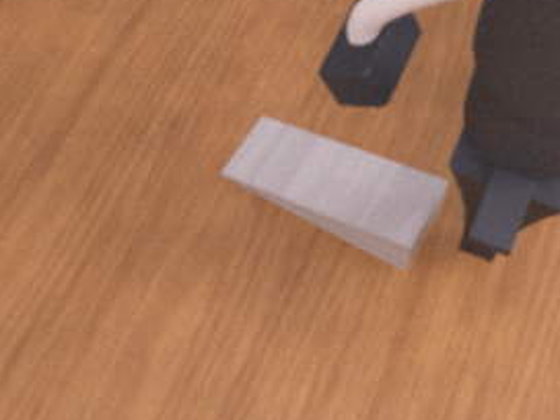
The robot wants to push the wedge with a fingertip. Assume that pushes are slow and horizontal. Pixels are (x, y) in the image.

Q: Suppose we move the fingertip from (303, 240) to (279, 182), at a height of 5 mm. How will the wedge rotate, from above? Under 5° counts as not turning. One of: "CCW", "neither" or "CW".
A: CW
